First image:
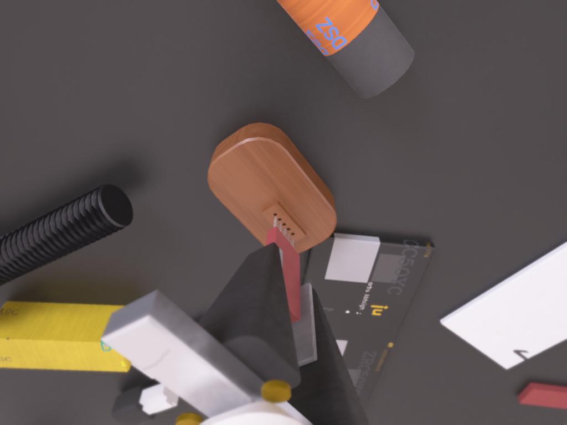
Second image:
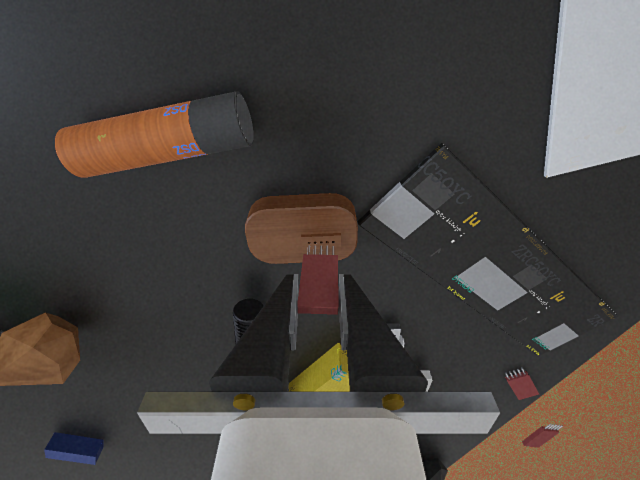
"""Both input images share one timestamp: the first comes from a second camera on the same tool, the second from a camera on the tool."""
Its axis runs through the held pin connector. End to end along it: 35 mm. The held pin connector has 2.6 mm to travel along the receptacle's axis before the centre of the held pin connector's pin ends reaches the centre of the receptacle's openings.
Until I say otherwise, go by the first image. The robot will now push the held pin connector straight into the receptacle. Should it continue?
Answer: No. Roll the held pin connector 3° counterclockwise, as seen from its tail end. Then guide it straight in.
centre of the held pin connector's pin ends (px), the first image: (284, 229)
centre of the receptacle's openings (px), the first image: (284, 224)
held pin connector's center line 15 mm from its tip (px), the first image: (283, 258)
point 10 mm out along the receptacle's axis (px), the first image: (284, 243)
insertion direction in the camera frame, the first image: [0.00, -0.58, 0.81]
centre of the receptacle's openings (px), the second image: (321, 242)
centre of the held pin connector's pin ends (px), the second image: (321, 246)
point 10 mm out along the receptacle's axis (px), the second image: (321, 257)
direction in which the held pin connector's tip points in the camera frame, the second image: [0.04, -0.58, 0.81]
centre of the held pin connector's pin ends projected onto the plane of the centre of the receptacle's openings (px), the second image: (321, 242)
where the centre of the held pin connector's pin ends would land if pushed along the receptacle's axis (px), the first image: (284, 224)

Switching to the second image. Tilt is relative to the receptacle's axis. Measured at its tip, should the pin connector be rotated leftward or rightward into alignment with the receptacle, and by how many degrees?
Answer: Leftward, 2°
